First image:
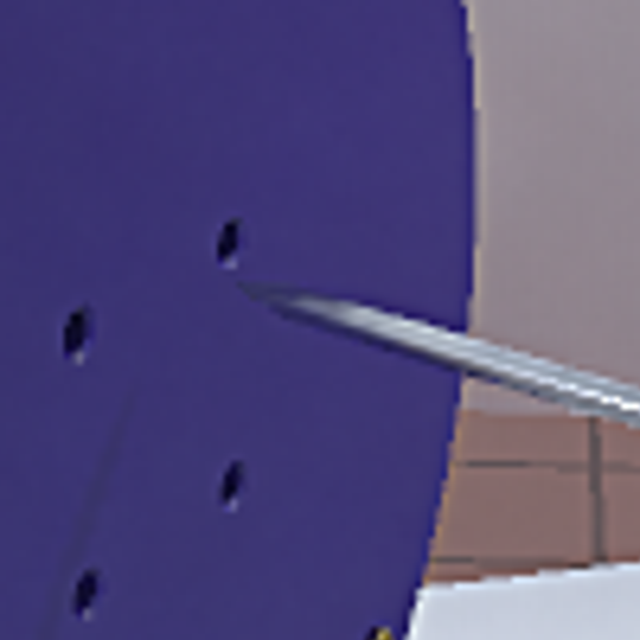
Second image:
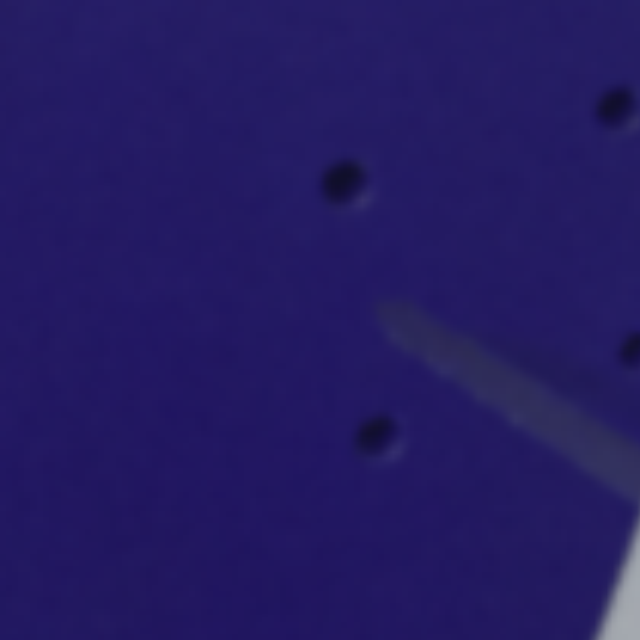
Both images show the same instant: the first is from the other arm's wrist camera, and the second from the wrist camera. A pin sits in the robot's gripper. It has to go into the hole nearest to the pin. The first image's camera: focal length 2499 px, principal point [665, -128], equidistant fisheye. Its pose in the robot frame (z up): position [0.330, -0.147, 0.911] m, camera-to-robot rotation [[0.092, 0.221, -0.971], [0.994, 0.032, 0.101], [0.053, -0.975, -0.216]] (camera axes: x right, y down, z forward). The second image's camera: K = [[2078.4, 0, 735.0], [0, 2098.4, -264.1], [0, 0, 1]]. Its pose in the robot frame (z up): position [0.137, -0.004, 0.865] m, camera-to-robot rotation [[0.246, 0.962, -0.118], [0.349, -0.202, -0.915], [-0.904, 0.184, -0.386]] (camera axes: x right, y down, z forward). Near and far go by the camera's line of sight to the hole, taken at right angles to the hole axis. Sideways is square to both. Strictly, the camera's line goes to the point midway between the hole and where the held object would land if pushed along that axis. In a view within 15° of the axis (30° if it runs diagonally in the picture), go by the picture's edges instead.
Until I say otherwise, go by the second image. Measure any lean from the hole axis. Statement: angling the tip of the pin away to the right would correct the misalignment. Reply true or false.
true
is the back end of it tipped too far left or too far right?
right
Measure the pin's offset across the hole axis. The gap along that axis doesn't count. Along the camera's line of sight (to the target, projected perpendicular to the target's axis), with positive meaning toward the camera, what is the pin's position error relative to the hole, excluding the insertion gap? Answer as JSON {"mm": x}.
{"mm": -6.8}
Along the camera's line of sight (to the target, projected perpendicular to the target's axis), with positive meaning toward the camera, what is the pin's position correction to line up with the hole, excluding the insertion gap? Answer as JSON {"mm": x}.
{"mm": 6.8}
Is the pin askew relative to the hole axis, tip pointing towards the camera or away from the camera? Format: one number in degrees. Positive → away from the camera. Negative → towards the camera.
7
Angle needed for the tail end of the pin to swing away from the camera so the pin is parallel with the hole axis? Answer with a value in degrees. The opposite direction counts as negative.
7
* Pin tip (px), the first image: [236, 284]
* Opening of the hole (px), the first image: [232, 243]
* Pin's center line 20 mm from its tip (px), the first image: [483, 361]
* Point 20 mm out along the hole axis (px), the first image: [457, 292]
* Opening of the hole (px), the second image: [347, 186]
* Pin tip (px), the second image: [376, 303]
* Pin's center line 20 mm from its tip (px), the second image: [504, 386]
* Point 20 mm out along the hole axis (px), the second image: [427, 323]
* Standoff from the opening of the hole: 4.7 mm
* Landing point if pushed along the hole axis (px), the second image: [359, 272]
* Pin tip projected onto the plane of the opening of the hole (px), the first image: [184, 272]
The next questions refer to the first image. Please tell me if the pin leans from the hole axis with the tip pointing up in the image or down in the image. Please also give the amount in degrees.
5° up
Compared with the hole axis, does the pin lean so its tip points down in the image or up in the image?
Up
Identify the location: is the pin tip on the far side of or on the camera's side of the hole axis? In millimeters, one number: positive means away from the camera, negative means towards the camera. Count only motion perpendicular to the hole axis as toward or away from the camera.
-6.5
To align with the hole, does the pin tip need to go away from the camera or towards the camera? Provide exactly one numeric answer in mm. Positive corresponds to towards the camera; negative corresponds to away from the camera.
-6.5
